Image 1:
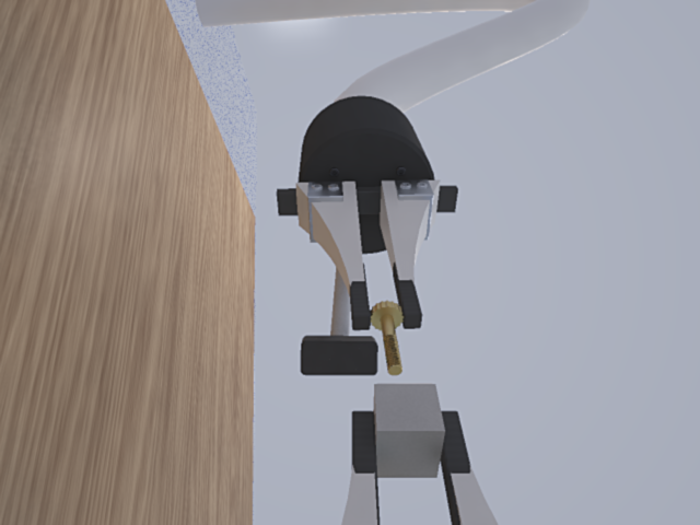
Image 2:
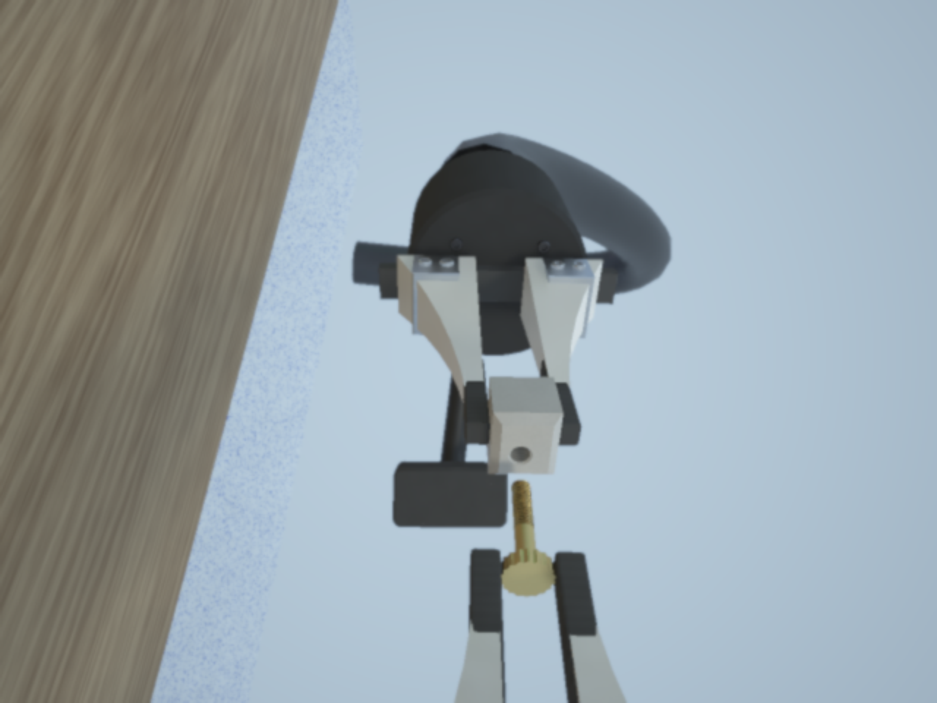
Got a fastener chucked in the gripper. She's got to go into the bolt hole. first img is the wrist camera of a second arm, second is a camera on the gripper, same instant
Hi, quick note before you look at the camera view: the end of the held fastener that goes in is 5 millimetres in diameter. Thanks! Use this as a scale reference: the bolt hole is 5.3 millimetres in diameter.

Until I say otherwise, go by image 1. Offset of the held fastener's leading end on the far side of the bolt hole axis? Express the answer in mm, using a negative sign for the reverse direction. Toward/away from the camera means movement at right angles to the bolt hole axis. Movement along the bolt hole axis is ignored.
-3

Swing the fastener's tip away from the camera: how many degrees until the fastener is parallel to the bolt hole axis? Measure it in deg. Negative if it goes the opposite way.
-2.1

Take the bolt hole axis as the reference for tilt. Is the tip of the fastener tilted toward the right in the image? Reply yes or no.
yes

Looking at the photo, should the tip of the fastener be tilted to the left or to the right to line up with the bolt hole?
To the left.

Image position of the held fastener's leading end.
(395, 371)

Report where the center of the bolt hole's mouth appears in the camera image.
(398, 397)

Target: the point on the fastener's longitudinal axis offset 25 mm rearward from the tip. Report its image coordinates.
(386, 318)

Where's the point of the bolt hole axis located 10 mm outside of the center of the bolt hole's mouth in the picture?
(395, 373)

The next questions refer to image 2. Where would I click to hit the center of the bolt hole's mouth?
(520, 455)

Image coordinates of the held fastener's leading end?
(520, 485)

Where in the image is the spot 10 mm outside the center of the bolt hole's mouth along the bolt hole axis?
(524, 482)

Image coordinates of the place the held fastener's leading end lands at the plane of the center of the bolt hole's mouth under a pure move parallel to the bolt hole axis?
(517, 464)

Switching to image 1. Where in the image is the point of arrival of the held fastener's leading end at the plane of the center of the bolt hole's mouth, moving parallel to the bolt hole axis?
(397, 390)

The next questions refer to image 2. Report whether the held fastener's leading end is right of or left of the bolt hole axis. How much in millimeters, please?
left, 1 mm
